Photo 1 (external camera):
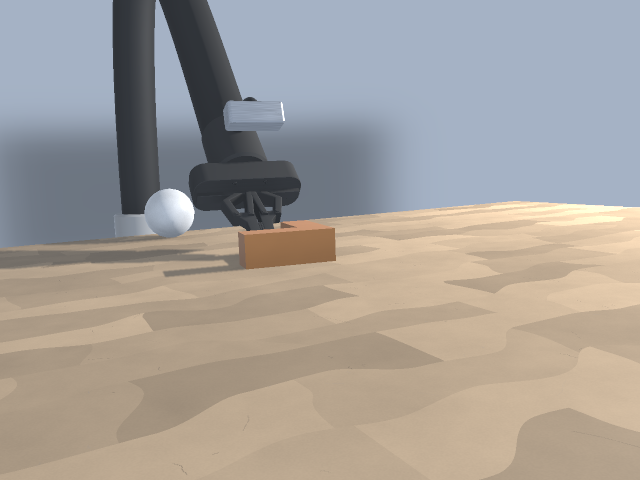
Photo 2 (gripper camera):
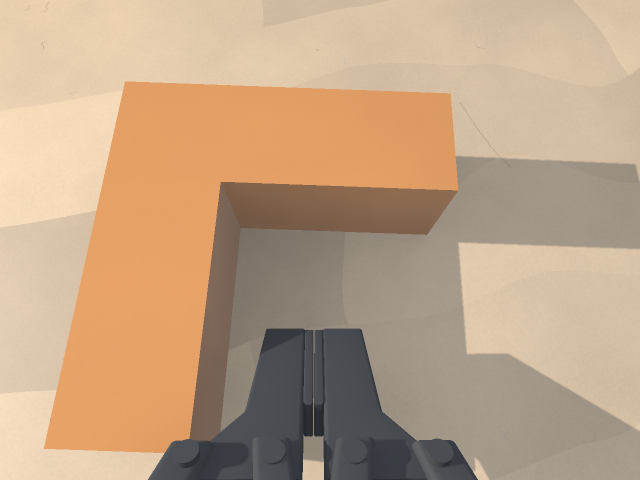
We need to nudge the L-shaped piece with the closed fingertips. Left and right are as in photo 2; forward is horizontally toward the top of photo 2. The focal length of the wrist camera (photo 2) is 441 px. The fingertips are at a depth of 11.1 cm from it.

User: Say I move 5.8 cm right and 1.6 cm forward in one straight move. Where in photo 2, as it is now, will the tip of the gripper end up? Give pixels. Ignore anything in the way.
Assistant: (533, 284)

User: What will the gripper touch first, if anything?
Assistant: Nothing
